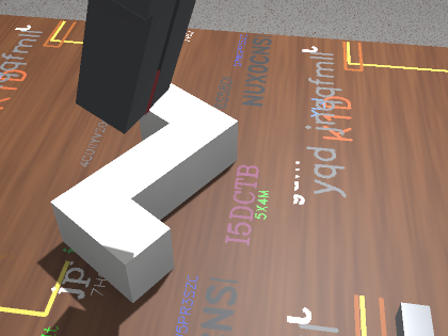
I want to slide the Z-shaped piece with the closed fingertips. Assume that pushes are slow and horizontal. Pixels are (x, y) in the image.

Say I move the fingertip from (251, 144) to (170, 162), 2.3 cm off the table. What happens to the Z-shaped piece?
It slides, and turns counterclockwise by about 15° (seen from above).
